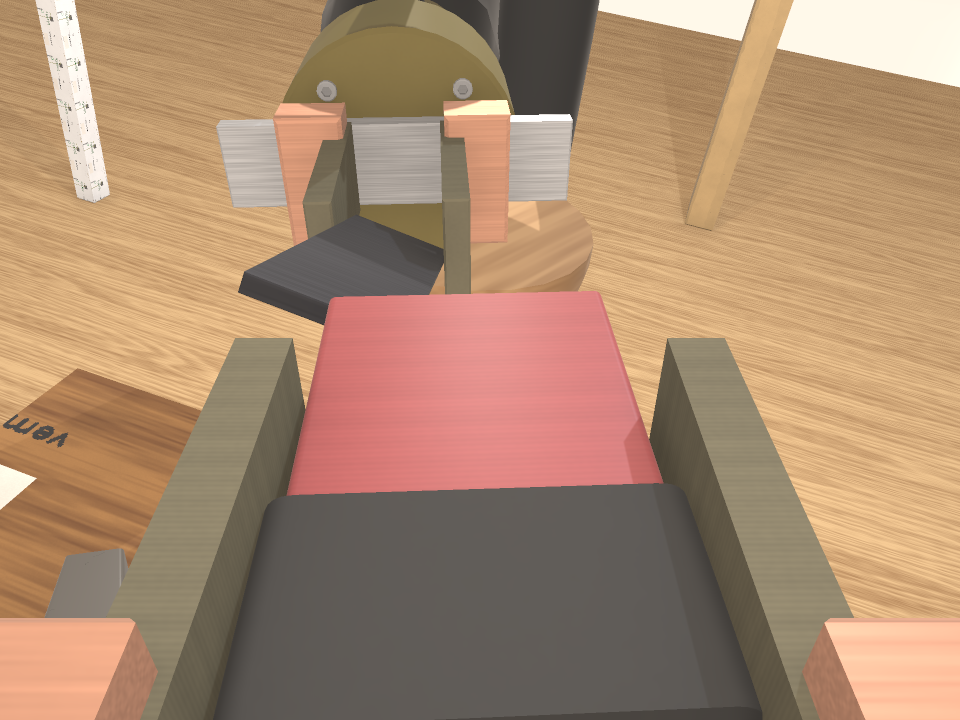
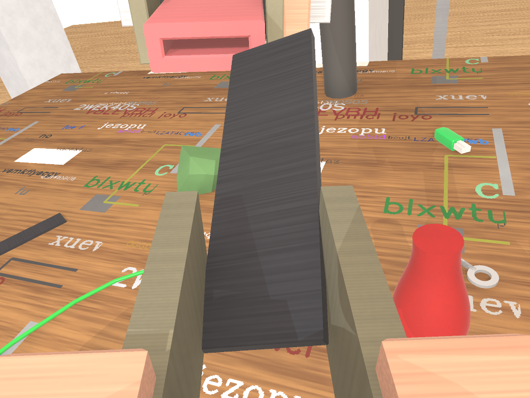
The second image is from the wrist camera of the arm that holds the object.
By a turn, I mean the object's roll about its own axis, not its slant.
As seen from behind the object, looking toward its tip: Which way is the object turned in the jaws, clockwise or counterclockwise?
Counterclockwise
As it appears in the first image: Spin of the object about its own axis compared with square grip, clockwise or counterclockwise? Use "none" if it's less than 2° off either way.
Clockwise
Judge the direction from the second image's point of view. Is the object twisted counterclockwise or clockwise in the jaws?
Counterclockwise
